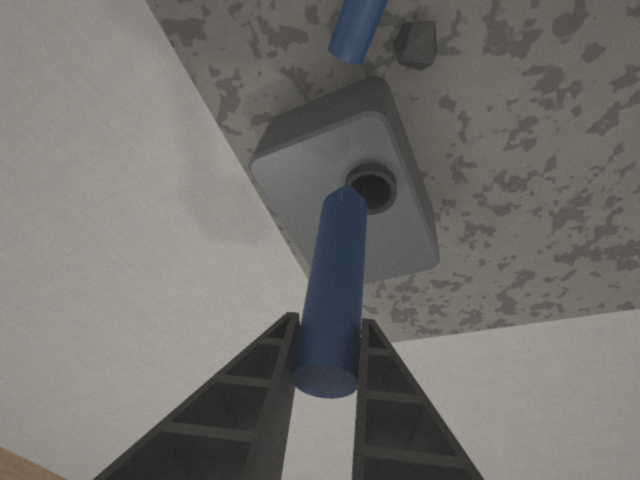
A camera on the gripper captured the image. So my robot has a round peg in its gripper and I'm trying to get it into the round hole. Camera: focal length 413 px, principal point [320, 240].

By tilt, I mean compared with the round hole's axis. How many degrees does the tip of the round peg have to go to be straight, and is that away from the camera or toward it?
2°, away from the camera
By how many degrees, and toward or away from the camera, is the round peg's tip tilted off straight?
2 degrees, toward the camera.
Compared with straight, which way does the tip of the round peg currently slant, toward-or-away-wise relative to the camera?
Toward the camera
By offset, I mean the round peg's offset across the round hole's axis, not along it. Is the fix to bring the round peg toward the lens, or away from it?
Away from the lens, 11 mm.
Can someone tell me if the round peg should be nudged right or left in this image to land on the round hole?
It should be nudged right.
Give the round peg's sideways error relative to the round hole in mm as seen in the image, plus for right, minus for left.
-10 mm
